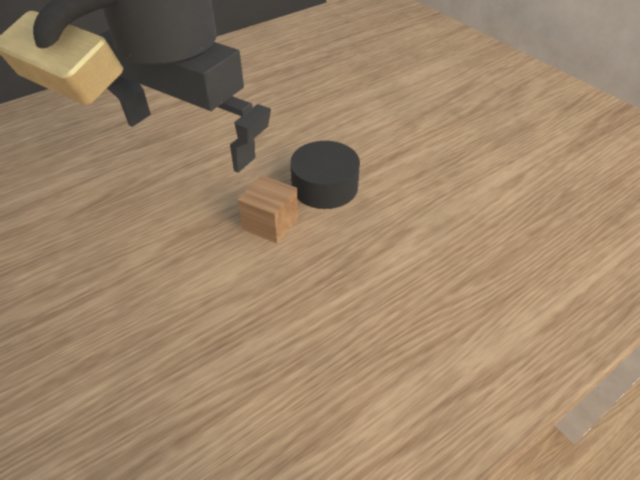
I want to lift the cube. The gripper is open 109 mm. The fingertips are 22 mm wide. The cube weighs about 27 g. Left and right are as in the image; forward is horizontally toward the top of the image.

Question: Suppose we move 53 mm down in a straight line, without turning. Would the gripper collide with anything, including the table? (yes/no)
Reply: yes
